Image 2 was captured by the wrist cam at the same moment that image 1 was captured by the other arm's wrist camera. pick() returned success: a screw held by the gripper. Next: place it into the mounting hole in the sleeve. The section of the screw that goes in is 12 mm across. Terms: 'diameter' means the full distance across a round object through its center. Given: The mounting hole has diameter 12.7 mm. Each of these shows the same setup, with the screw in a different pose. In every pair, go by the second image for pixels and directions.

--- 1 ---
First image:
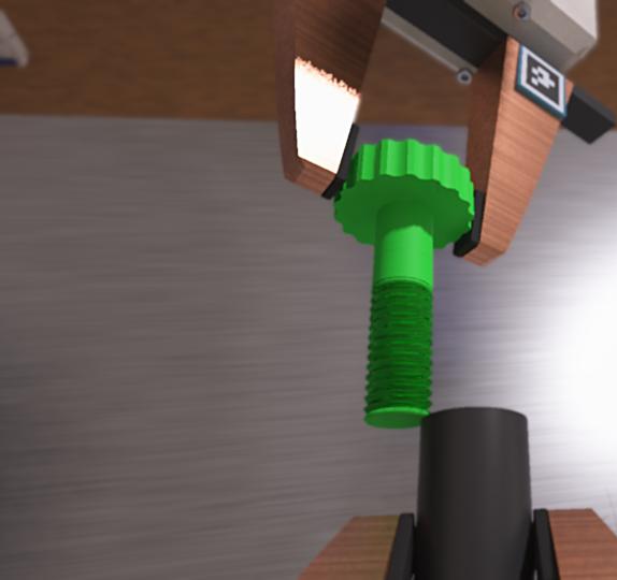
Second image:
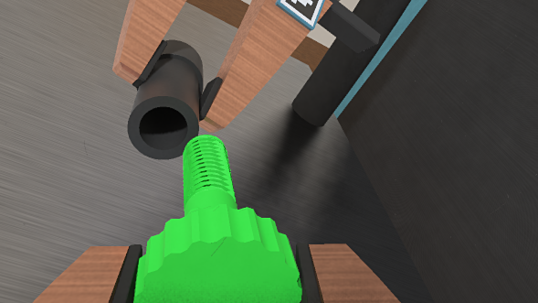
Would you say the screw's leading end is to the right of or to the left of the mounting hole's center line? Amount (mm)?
11.4 mm right
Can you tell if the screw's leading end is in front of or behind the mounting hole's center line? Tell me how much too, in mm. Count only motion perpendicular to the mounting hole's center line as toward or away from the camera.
6.7 mm behind
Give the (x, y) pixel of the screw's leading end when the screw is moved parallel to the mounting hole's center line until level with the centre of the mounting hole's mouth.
(205, 152)
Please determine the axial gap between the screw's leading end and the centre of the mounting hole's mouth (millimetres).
0.3

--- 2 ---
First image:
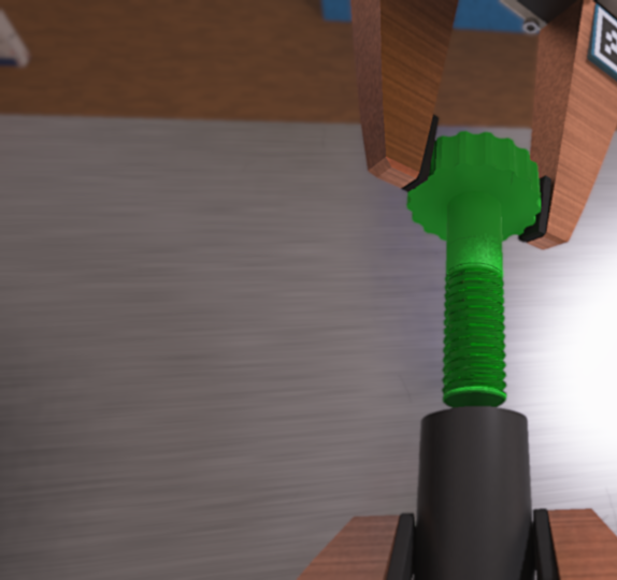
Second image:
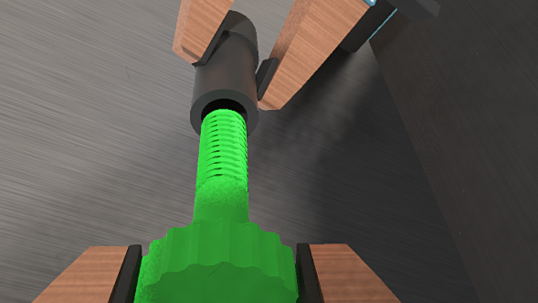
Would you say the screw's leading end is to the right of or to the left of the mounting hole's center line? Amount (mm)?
0.0 mm
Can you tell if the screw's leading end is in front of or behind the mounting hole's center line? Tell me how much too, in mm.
0.0 mm
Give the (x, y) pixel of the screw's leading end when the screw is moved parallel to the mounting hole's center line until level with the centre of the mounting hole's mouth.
(224, 117)
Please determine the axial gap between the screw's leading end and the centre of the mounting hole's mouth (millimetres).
3.6

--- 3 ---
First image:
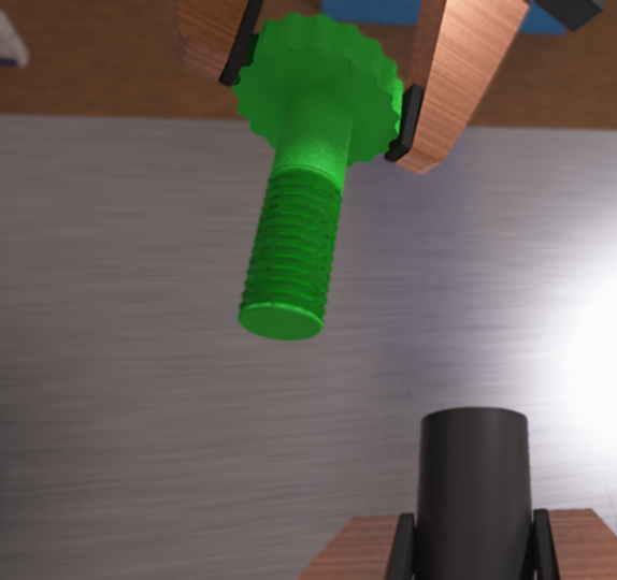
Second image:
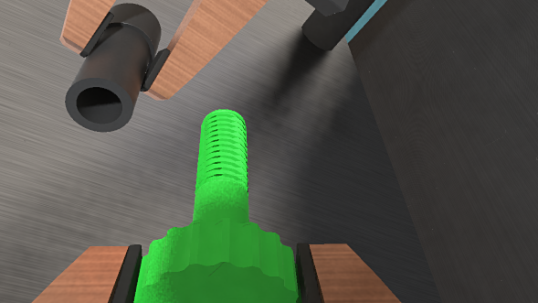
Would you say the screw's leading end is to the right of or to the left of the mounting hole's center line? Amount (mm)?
33.9 mm right
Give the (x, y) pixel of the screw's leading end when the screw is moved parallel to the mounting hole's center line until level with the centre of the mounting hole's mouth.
(224, 105)
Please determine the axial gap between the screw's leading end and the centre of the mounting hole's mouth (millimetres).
9.1

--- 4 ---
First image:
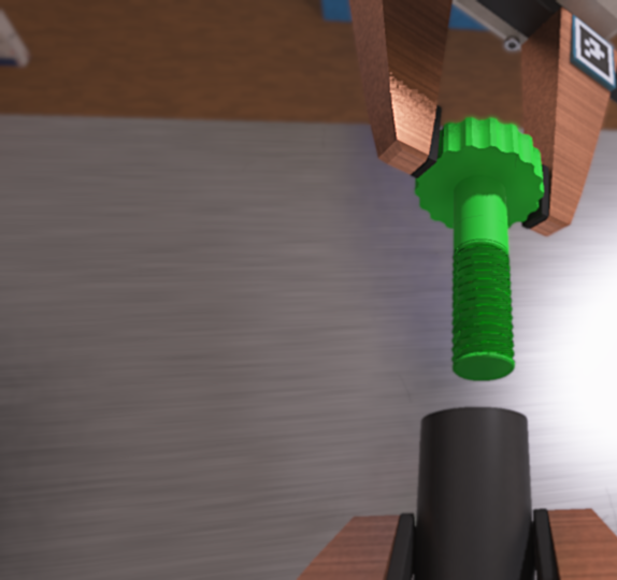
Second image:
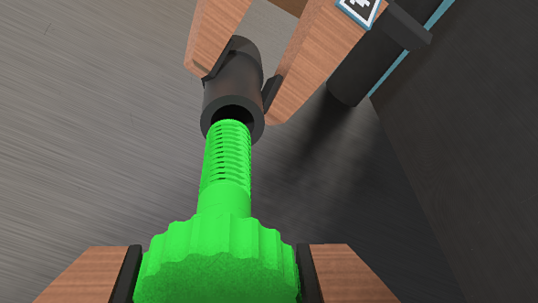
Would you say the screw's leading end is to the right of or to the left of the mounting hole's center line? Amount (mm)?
0.9 mm left
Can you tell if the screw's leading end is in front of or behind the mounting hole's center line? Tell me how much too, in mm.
1.6 mm in front
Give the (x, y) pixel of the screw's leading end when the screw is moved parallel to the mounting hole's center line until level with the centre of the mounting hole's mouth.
(229, 119)
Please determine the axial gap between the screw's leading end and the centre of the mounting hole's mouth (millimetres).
9.3

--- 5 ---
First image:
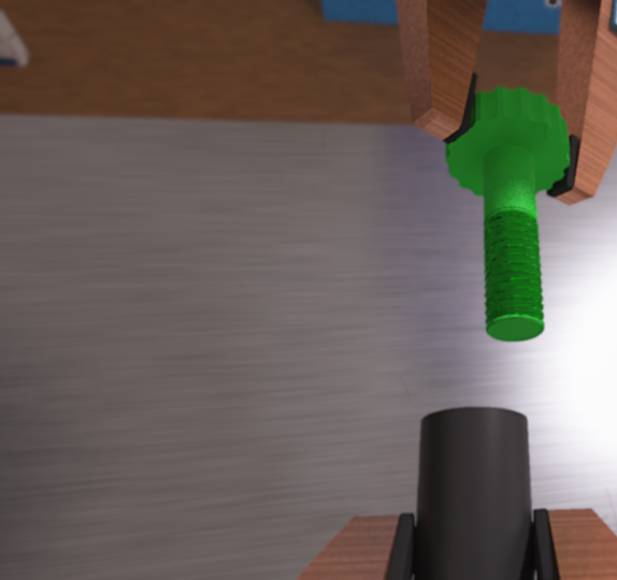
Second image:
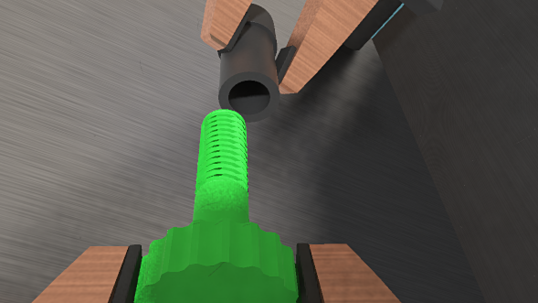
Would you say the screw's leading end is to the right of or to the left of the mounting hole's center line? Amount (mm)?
7.2 mm left
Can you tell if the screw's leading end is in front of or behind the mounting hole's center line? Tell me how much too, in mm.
3.6 mm in front
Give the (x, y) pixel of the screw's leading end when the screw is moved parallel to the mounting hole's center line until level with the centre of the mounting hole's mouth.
(225, 88)
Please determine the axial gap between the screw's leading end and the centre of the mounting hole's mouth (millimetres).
18.0
